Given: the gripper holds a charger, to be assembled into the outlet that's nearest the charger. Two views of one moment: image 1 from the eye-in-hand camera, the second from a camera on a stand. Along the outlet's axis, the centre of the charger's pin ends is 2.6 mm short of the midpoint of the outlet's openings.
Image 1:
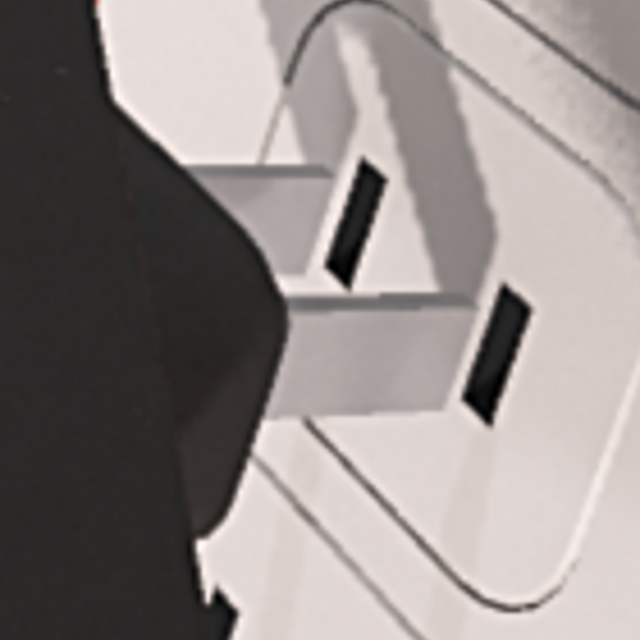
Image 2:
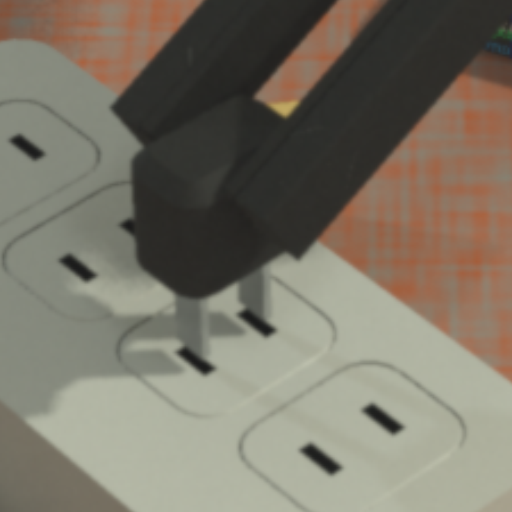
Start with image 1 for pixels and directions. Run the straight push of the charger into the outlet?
Yes. It's lined up and straight, so guide it straight in.
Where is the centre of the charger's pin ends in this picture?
x=386, y=283
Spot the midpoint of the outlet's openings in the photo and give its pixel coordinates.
x=423, y=286
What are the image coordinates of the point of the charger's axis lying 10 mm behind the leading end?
x=245, y=286
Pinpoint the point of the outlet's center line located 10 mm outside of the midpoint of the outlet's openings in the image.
x=285, y=288
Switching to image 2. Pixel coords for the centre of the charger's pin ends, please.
x=224, y=329
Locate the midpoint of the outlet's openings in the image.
x=226, y=341
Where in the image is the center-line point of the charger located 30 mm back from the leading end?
x=219, y=186
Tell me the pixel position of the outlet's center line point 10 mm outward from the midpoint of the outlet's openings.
x=224, y=295
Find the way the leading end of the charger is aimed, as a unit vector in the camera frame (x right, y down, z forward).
[0.05, 0.75, 0.66]
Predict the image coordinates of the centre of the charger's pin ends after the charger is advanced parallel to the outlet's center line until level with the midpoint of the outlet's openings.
x=224, y=341
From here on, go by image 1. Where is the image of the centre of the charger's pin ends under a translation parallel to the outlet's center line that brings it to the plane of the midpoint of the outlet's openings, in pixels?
x=421, y=282
